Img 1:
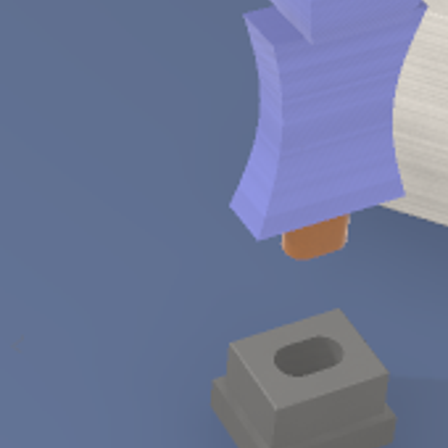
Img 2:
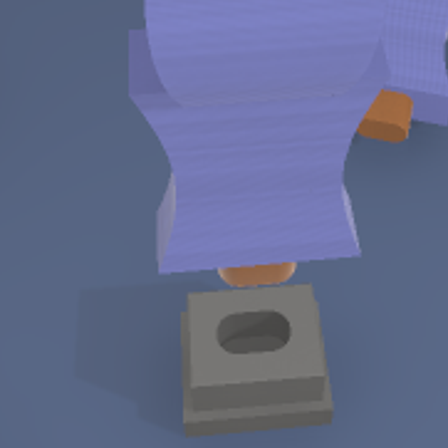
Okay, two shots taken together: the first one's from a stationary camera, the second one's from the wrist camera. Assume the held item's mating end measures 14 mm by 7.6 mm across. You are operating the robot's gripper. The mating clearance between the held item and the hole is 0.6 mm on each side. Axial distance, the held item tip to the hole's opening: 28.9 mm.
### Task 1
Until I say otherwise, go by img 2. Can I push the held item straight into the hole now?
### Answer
No. Move the held item 1 mm left and 2 mm to the far side. Then push it straight in.
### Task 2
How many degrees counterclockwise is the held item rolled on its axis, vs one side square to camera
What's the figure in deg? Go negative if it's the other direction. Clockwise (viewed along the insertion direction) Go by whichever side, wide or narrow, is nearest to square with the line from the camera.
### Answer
+6
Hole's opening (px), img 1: [308, 356]
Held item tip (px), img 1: [313, 243]
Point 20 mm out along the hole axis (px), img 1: [317, 283]
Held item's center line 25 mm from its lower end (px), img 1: [323, 144]
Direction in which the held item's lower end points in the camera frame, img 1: [-0.03, 0.88, 0.48]
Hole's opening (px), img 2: [253, 331]
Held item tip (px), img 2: [256, 266]
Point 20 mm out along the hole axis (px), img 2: [253, 280]
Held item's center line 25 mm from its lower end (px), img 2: [256, 187]
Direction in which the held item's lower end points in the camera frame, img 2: [0.00, 0.69, 0.72]
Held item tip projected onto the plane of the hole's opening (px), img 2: [257, 342]
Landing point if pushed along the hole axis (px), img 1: [301, 349]
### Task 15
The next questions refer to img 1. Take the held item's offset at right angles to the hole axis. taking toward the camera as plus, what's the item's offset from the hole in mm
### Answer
-2 mm
